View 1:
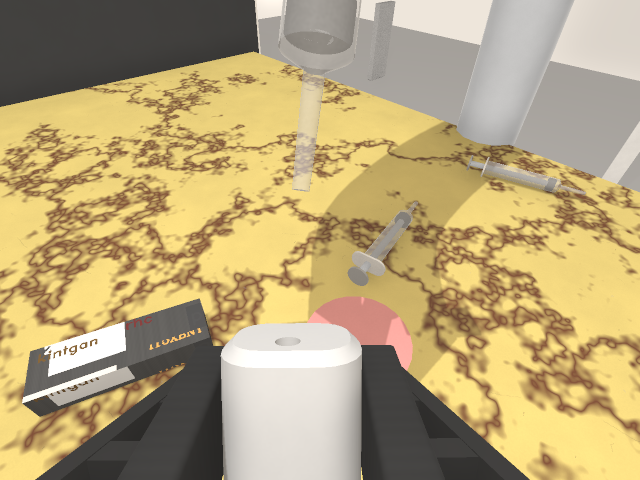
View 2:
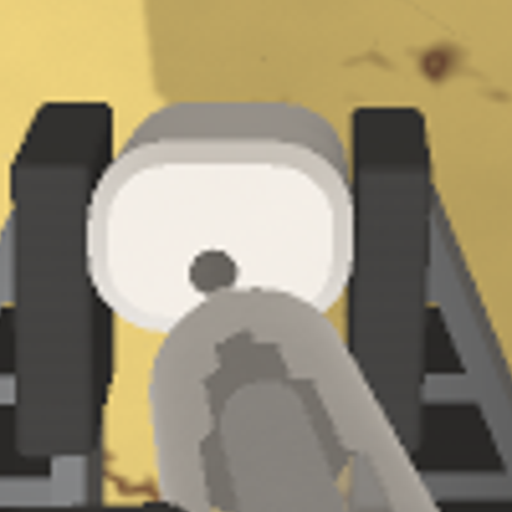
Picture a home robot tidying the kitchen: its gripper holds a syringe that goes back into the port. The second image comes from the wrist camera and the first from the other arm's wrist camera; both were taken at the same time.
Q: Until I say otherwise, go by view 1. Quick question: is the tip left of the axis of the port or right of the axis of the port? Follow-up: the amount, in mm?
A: right, 2.4 mm
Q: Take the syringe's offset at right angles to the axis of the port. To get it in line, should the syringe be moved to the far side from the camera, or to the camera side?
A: To the camera side, 2.9 mm.
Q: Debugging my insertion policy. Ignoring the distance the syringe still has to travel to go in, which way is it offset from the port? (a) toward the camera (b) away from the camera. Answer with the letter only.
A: b
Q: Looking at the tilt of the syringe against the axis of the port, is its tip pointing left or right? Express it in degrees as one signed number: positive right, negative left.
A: -7
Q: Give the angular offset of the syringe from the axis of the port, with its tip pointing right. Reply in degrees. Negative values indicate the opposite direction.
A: -7
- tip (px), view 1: (300, 190)
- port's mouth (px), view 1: (287, 341)
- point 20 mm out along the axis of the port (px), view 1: (286, 225)
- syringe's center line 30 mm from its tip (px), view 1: (320, 14)
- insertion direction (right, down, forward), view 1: [0.00, 1.00, 0.07]
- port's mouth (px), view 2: (213, 272)
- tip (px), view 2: (225, 306)
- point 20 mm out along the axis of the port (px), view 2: (199, 325)
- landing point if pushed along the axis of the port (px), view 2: (238, 240)
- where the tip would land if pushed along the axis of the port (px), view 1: (301, 335)
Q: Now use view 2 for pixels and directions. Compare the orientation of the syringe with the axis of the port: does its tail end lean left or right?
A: right
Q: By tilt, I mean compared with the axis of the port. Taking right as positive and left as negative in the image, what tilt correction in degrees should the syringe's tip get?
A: 7°
